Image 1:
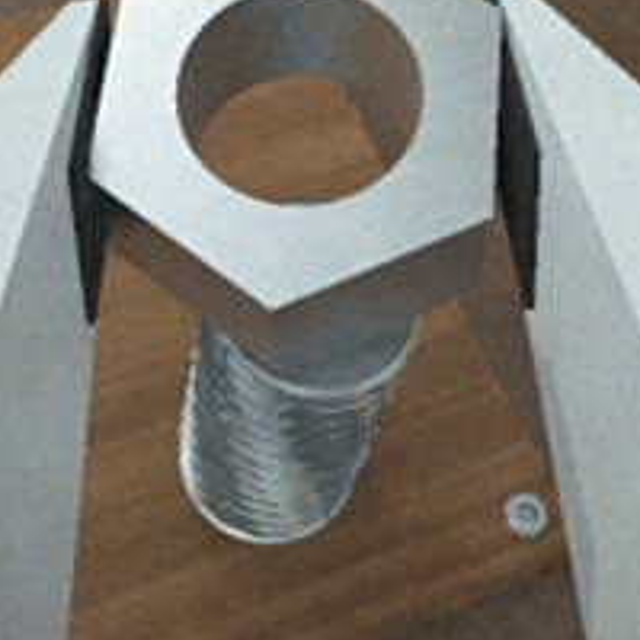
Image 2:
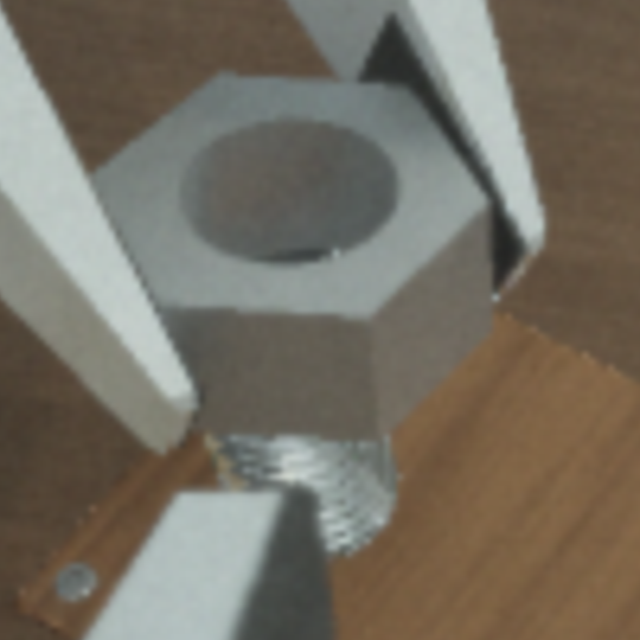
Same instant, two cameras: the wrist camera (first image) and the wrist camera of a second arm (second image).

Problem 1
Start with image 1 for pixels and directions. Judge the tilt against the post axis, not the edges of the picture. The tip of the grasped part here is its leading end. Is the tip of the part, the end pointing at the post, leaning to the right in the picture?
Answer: Yes
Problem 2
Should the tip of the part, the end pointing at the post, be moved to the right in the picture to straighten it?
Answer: No
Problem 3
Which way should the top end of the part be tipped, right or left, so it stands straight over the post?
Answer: It should be tipped right.
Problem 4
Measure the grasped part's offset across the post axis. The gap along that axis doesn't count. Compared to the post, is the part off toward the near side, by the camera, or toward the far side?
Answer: Toward the far side, 9 mm.
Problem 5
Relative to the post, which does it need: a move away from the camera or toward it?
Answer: toward
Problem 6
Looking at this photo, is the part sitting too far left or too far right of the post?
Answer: It's sitting too far left.
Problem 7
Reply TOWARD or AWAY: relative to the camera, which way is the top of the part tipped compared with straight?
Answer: TOWARD
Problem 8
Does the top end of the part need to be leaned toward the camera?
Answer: No
